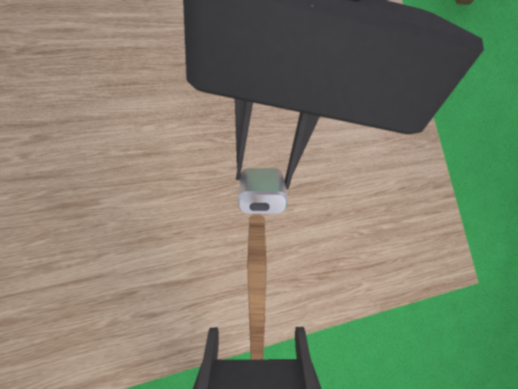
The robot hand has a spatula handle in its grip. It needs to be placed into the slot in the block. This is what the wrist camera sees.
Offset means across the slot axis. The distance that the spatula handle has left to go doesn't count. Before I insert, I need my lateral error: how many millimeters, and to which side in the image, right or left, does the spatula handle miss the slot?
1.8 mm, left
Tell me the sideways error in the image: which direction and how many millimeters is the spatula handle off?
Left, 1.8 mm
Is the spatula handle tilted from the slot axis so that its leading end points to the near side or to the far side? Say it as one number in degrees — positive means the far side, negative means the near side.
0
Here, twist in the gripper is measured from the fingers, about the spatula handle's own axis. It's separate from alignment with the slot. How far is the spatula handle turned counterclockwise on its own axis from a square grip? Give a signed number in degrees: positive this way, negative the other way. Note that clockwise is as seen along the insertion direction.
0
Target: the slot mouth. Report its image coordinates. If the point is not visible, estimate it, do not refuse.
(259, 207)
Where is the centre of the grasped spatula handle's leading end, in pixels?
(256, 214)
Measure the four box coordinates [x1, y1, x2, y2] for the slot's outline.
[249, 202, 269, 211]
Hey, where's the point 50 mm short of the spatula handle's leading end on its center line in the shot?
(257, 279)
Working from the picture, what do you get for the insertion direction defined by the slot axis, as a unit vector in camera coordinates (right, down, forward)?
[-0.01, -0.53, 0.85]
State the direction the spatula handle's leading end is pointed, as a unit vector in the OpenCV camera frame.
[-0.01, -0.53, 0.85]
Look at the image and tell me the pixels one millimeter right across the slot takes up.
1.5
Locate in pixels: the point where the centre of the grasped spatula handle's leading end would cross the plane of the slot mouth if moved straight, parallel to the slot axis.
(256, 207)
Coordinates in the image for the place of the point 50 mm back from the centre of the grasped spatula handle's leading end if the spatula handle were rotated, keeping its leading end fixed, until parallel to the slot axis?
(257, 278)
